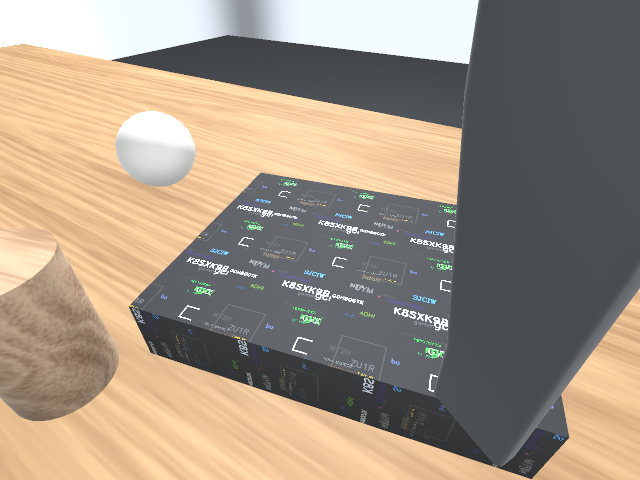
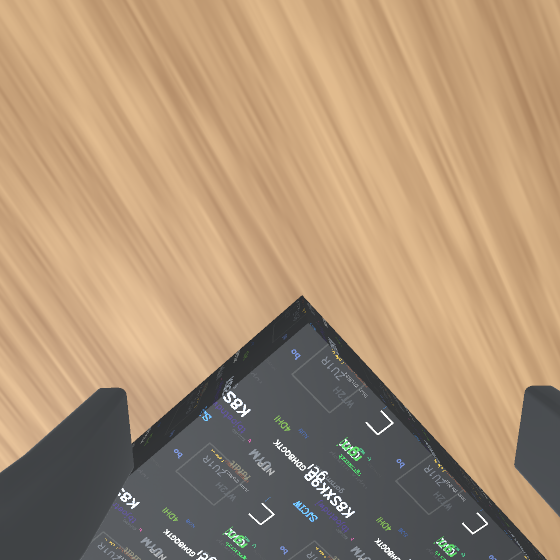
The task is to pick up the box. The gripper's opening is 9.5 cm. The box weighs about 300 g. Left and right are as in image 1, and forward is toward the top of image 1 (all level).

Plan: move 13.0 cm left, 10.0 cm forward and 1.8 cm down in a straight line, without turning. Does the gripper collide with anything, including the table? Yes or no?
No
